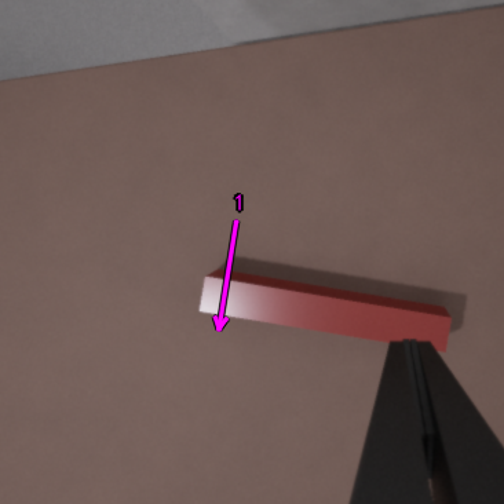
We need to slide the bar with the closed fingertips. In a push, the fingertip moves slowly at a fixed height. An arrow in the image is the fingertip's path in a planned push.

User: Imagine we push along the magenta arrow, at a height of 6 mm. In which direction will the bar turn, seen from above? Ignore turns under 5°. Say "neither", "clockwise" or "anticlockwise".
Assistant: anticlockwise
